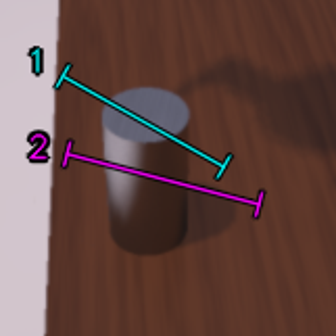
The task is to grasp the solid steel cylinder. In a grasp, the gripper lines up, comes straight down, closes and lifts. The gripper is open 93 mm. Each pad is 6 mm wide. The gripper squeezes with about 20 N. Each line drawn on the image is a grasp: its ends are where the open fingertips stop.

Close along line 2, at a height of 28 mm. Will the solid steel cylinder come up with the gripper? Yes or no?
Yes
